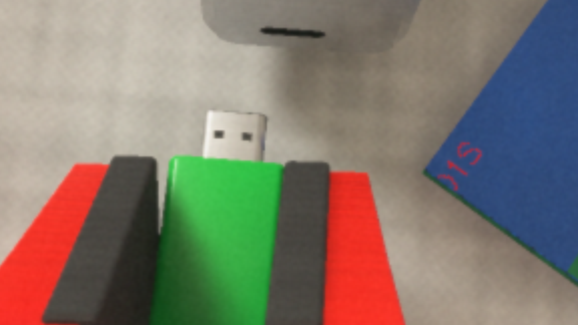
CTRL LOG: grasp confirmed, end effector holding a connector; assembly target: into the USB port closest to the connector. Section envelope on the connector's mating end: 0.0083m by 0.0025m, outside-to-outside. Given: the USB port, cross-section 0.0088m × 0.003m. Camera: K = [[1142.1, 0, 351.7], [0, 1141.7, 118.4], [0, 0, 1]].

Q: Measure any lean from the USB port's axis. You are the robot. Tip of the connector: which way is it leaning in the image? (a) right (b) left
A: a

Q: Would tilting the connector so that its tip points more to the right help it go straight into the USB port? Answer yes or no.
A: no

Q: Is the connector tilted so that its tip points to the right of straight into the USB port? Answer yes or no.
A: yes

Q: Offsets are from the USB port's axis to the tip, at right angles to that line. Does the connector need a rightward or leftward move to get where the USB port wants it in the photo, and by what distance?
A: Rightward, 7 mm

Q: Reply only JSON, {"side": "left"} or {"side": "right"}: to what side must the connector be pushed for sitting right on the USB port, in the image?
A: {"side": "right"}

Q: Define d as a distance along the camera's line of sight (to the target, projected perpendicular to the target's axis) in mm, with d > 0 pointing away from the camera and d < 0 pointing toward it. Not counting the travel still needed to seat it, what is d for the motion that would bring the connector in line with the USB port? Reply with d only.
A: -2

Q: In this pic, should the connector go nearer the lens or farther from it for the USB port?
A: Nearer
